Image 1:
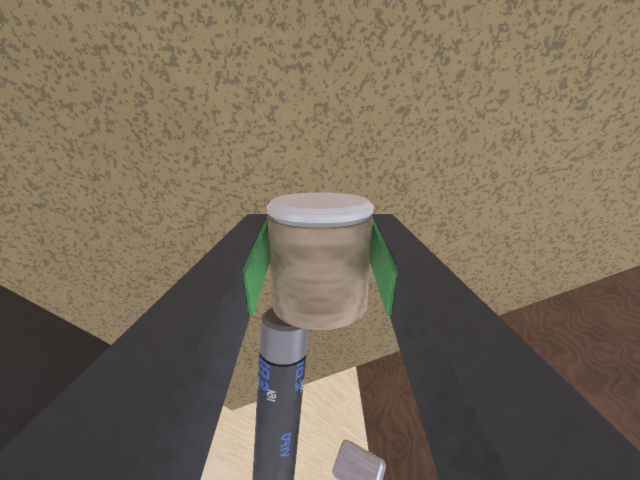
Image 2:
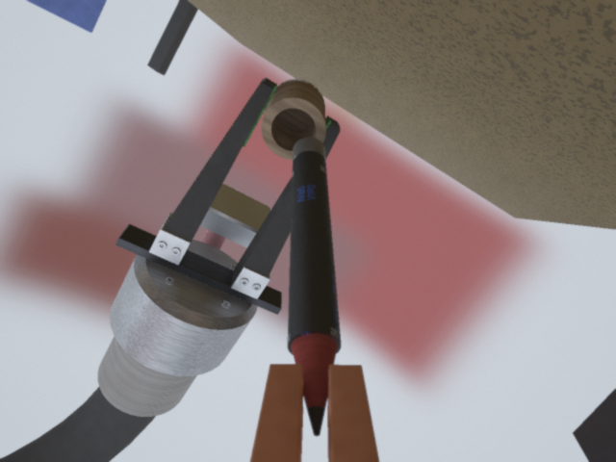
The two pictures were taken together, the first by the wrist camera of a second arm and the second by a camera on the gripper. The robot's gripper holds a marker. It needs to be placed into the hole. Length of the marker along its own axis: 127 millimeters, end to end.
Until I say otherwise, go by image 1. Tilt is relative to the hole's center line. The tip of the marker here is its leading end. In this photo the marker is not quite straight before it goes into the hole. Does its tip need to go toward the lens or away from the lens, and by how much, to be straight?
Toward the lens, 4.7°
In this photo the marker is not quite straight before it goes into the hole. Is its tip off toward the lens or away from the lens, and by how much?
Away from the lens, 4.7°
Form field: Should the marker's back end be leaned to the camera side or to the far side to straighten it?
The back end should be leaned 4.7° to the far side.
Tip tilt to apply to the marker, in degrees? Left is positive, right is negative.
+5.9°
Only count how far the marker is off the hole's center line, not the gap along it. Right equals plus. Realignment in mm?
11 mm
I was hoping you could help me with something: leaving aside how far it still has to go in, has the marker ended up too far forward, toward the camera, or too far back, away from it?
forward
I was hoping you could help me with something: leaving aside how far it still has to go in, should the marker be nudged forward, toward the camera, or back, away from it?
back
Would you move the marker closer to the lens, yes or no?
No
